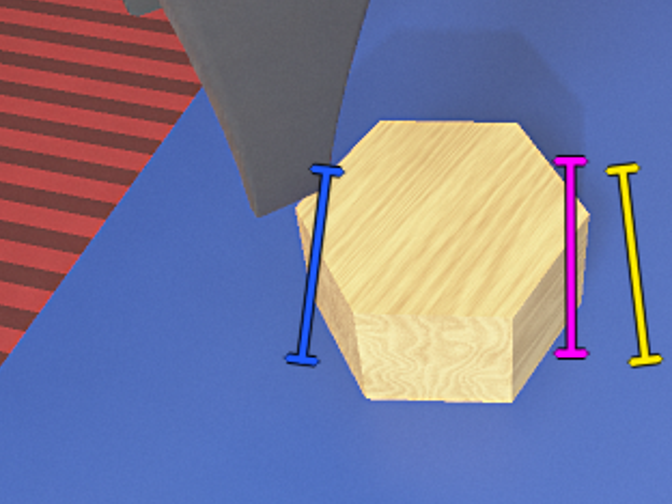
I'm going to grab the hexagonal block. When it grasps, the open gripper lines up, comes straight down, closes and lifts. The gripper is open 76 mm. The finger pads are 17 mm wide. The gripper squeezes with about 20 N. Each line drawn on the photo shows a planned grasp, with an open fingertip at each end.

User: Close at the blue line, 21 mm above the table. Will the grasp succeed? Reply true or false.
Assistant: false
